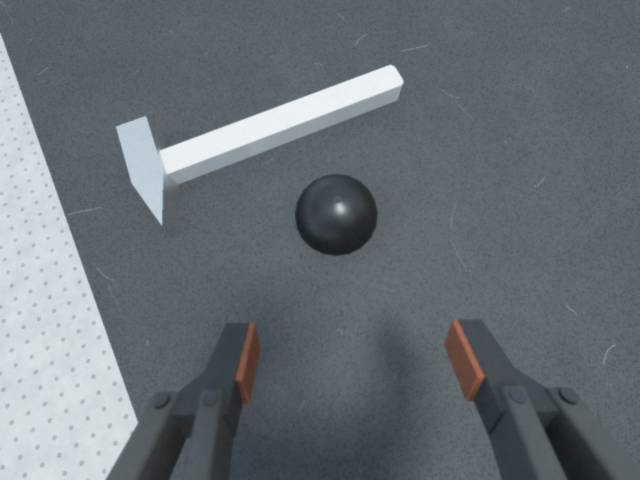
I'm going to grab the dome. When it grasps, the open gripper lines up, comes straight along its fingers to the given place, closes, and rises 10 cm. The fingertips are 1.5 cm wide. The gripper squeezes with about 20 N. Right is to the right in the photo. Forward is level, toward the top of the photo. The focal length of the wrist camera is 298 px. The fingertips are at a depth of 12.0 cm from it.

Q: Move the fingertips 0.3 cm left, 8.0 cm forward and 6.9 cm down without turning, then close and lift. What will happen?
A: It's held firmly, and lifts cleanly.

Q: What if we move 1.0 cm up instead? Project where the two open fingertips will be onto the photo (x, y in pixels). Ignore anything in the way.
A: [252, 336] and [457, 333]

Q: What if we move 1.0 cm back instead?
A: [256, 362] and [450, 360]
